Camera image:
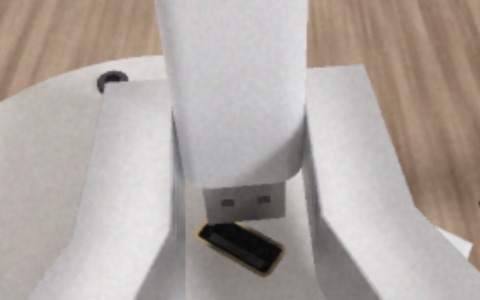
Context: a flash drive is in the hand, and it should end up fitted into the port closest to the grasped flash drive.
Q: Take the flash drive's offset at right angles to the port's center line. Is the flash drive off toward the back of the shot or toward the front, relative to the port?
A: Toward the back

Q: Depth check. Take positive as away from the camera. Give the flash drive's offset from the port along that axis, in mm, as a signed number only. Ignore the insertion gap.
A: +3.5

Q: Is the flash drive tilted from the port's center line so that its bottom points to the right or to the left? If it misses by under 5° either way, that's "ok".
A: ok

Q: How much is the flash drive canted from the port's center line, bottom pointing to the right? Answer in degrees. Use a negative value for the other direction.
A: 3

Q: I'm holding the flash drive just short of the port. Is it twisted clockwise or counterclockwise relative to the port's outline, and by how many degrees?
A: Counterclockwise, 38 degrees.

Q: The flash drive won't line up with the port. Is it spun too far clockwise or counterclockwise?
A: It's spun 38° too far counterclockwise.

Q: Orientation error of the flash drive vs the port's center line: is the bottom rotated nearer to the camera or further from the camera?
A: further

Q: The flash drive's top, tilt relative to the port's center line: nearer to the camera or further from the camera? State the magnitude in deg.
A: nearer, 6°

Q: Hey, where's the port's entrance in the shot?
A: (239, 242)

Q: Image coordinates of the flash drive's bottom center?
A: (246, 209)

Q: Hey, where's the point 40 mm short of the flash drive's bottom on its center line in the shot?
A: (233, 20)

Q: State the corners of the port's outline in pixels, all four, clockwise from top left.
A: (216, 212), (283, 249), (265, 275), (196, 235)

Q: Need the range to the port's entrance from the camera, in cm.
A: 11.5 cm

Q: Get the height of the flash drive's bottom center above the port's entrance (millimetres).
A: 3.7 mm

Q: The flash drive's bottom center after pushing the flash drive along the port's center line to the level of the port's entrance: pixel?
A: (246, 223)

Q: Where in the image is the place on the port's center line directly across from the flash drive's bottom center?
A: (239, 228)
